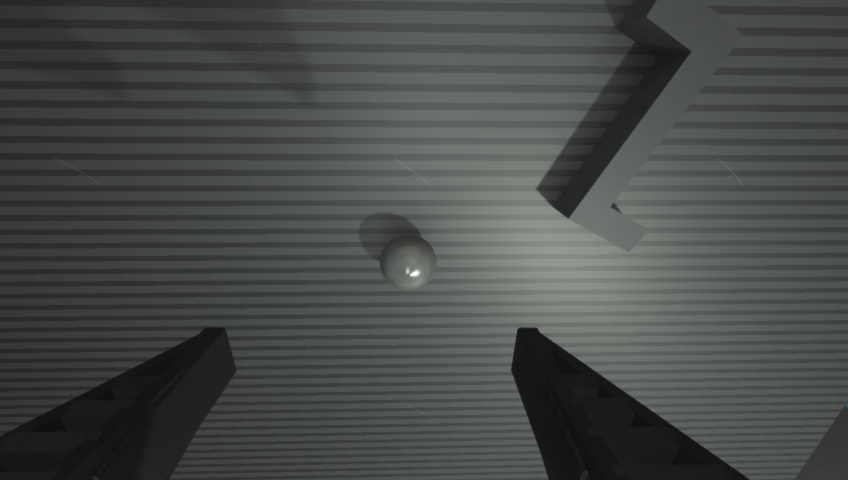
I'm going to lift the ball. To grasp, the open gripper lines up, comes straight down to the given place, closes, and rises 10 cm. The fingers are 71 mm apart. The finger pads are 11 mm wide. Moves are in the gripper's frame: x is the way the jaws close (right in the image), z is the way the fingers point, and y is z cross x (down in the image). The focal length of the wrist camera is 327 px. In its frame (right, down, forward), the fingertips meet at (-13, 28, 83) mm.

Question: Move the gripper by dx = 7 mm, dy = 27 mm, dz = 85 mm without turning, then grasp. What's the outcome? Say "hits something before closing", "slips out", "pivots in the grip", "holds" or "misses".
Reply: misses

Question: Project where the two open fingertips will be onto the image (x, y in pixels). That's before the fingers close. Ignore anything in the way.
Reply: (340, 278) and (475, 279)

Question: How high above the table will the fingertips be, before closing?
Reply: 35 mm

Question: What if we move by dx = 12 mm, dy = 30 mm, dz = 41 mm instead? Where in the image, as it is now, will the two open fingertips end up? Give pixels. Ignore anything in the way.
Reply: (331, 337) and (506, 337)

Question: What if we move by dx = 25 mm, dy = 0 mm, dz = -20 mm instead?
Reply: (308, 418) and (660, 415)

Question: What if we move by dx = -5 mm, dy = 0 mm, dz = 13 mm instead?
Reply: (237, 318) and (483, 318)

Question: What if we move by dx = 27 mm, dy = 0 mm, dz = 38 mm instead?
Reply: (364, 276) and (559, 277)
